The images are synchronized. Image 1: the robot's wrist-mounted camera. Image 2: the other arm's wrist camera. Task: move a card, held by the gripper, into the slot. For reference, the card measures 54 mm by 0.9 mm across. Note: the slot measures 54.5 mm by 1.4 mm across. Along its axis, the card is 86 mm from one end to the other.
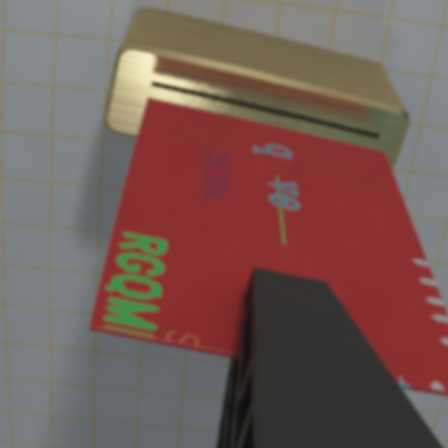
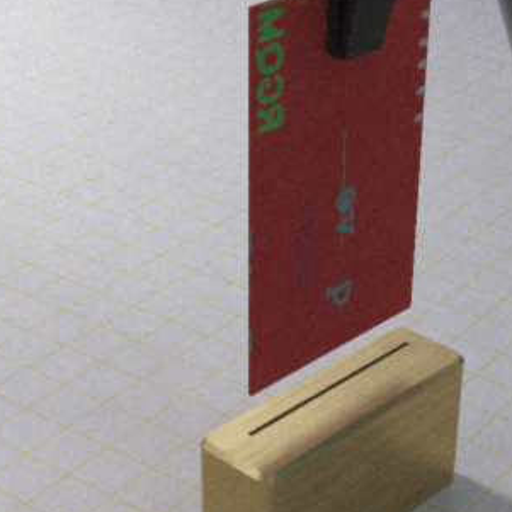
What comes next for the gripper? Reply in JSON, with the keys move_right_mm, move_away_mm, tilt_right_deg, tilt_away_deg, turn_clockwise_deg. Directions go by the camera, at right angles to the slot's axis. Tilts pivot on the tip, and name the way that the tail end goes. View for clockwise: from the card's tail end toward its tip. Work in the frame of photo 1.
{"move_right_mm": 0.2, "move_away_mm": 0.0, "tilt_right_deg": 0, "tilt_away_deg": 0, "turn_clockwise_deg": 0}
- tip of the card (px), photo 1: x=268, y=125
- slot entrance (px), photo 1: x=267, y=109
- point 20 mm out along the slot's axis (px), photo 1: x=270, y=143
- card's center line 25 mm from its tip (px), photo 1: x=272, y=173
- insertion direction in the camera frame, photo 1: [-0.07, -0.49, 0.87]
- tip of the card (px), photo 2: x=334, y=349
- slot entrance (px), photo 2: x=333, y=386
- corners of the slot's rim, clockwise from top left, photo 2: x=250, y=431, x=403, y=343, x=407, y=345, x=254, y=434
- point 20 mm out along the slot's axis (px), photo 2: x=335, y=311
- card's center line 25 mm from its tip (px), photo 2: x=337, y=251
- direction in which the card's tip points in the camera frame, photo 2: [-0.04, 0.87, 0.49]
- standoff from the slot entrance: 10.1 mm
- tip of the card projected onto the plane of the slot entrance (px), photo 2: x=332, y=386
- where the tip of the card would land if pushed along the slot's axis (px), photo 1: x=266, y=109
